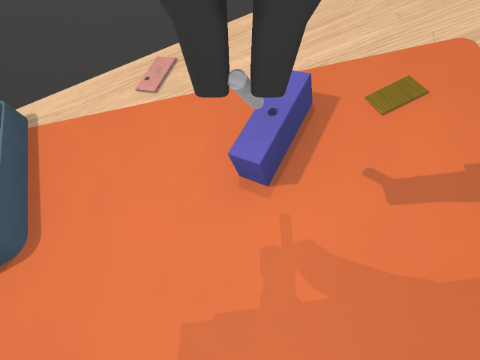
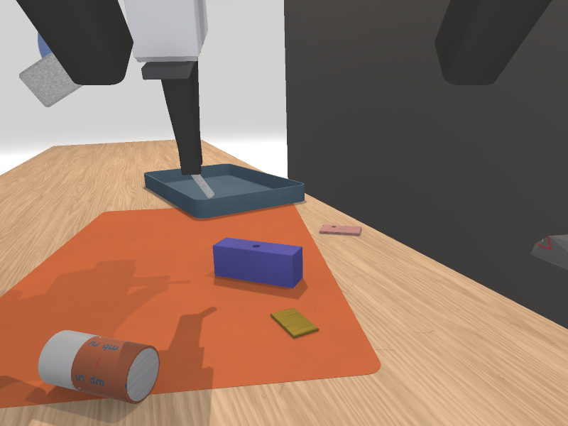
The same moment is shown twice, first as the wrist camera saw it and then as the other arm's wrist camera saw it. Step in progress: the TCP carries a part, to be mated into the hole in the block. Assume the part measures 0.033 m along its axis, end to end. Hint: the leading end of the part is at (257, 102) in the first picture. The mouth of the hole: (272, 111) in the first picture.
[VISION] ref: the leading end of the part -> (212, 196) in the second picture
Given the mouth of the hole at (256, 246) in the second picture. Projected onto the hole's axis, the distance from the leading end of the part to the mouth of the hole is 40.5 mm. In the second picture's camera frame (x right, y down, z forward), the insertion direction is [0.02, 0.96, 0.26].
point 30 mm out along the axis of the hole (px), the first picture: (262, 69)
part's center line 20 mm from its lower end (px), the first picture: (246, 90)
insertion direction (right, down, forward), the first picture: [0.26, 0.47, 0.85]
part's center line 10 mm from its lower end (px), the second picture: (203, 185)
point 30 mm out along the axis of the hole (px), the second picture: (254, 208)
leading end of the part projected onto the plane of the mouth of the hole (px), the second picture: (215, 247)
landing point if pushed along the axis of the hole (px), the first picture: (273, 158)
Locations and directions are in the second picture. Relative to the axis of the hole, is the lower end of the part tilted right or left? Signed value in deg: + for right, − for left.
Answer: 32.8
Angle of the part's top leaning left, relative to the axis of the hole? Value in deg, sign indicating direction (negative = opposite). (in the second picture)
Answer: 32.8
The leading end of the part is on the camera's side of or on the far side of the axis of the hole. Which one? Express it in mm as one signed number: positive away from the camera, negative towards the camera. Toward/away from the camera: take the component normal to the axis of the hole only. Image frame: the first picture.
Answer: -30.7
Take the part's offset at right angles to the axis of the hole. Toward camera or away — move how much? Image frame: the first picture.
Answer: 30.7 mm away from the camera.
